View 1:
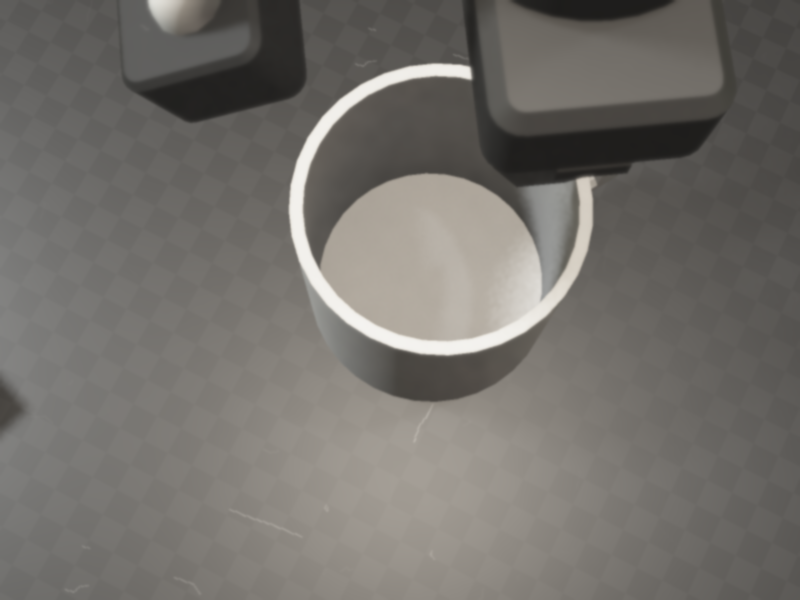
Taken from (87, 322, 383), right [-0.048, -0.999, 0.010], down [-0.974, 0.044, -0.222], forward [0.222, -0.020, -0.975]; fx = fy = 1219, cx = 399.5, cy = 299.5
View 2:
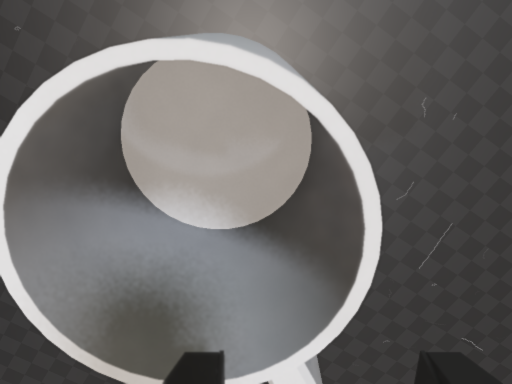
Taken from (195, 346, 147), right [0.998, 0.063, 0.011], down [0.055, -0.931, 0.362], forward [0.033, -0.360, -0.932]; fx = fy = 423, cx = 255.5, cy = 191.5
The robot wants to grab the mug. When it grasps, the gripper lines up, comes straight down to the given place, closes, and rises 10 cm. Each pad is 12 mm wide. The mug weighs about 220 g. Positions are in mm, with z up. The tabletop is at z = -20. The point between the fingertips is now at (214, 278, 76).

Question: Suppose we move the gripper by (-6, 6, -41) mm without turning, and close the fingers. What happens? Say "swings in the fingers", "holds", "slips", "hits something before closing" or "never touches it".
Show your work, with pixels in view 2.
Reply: Open fingertips: (212, 252) and (350, 253)
Their height above the table: 56 mm
Way in: clear.
The fingers overlap it by 32 mm from their tips.
Width at the pads: 19 mm
Once gripped, the pads press on it head-on.
Weight: about 220 g
Center of mass: (217, 185), 34 mm horizontally from the middle of where it's gripped
The pads can hold that.
Answer: holds
